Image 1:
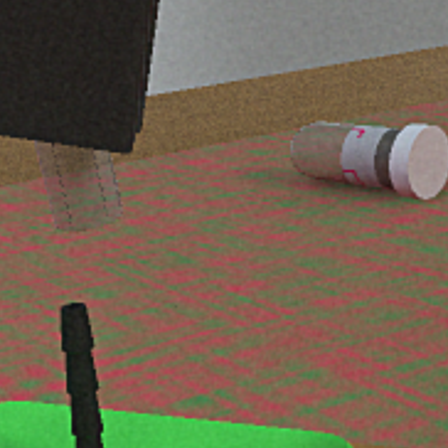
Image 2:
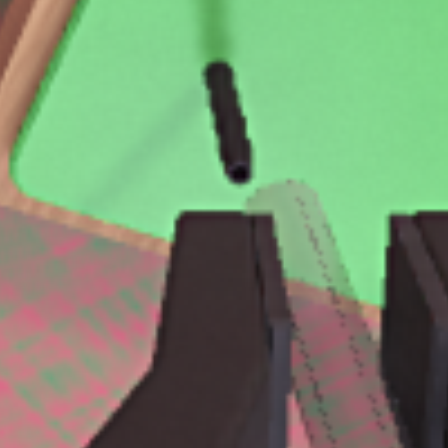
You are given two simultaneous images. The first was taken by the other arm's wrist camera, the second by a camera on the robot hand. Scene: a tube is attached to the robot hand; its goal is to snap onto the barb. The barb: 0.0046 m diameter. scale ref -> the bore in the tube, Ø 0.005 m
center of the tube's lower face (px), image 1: (89,219)
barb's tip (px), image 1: (73,306)
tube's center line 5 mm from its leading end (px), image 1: (80,183)
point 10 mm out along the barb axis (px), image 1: (65,235)
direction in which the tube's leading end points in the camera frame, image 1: [0.19, 0.91, 0.38]
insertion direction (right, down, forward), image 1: [0.08, 0.95, 0.31]
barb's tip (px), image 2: (240,173)
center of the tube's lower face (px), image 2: (280,208)
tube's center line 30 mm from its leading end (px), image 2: (351,420)
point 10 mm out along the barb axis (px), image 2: (250,222)
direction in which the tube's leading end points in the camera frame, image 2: [-0.16, -0.65, 0.74]
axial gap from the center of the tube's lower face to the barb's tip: 13 mm
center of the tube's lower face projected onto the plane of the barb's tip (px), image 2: (264,147)
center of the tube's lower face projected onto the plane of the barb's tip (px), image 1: (99,311)

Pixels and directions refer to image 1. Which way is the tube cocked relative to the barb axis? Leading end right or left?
right

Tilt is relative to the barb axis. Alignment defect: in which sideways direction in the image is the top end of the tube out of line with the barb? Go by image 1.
Left

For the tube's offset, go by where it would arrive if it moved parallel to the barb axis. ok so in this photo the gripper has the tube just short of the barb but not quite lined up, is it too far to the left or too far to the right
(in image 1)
too far to the right

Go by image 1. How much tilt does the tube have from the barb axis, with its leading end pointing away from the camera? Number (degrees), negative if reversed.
+4

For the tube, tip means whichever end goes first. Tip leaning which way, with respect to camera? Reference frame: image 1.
Away from the camera.

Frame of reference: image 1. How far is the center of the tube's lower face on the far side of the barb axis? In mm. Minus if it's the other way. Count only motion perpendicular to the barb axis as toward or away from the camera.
-3

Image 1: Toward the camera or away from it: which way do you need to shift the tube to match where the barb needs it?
Away
